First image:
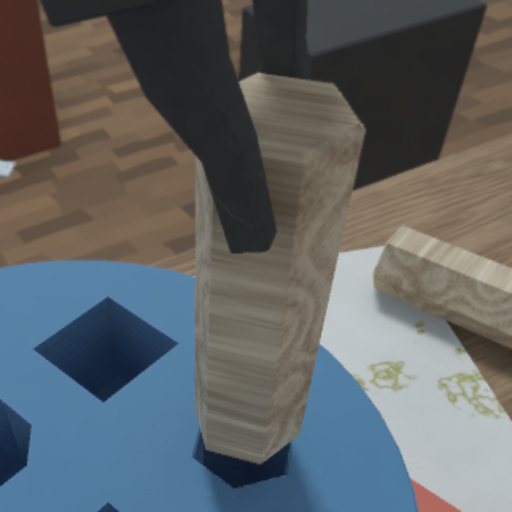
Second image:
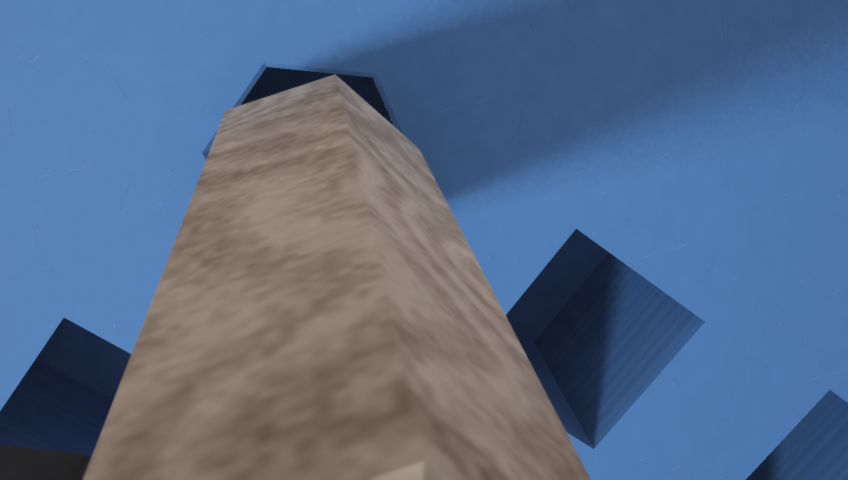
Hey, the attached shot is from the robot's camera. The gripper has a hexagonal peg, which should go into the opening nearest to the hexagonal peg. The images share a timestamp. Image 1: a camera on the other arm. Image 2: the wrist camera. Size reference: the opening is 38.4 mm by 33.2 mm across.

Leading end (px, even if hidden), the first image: (246, 422)
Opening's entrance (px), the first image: (243, 443)
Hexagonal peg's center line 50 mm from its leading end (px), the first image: (257, 318)
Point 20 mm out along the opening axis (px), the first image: (247, 409)
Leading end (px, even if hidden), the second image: (313, 181)
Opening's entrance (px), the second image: (312, 161)
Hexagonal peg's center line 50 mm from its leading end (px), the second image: (319, 299)
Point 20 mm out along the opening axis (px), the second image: (314, 193)
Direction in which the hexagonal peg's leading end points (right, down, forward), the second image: [-0.13, -0.34, 0.93]
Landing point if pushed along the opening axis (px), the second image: (312, 161)
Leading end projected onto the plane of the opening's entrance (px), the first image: (243, 443)
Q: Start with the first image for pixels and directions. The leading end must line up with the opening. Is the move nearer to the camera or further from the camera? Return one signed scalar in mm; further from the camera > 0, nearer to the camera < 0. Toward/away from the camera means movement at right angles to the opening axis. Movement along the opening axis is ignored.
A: -0.1
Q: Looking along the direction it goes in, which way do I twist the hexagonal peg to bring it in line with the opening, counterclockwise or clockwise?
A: Twist it 24° clockwise.
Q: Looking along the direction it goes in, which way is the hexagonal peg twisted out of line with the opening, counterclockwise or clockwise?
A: It's twisted 24° counterclockwise out of line.
